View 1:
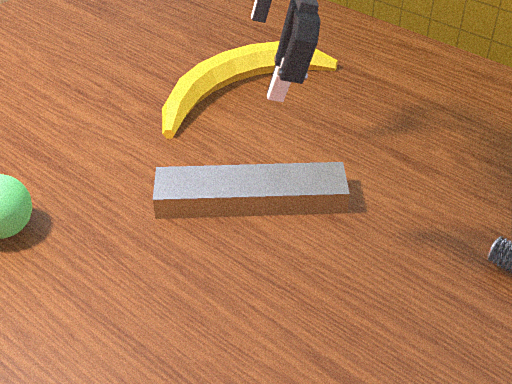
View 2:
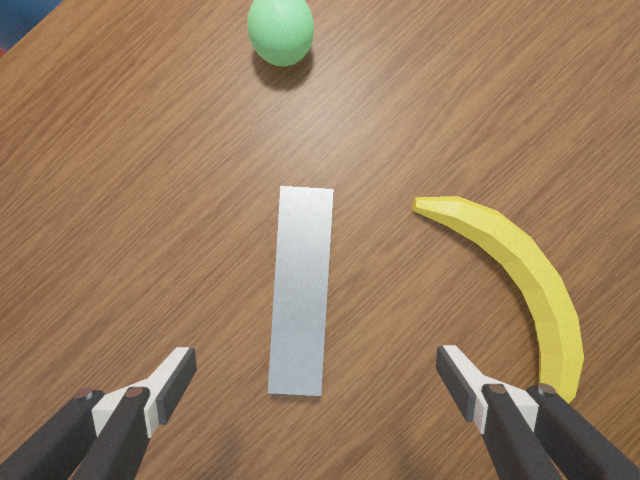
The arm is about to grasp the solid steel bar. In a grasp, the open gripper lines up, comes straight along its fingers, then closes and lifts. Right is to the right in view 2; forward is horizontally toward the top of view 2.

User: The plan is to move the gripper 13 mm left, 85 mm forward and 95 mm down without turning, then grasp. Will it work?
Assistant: No

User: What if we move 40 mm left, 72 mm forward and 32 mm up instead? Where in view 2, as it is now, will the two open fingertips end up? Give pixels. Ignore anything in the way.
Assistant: (20, 152) and (339, 152)

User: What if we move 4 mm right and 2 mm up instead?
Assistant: (206, 360) and (449, 358)
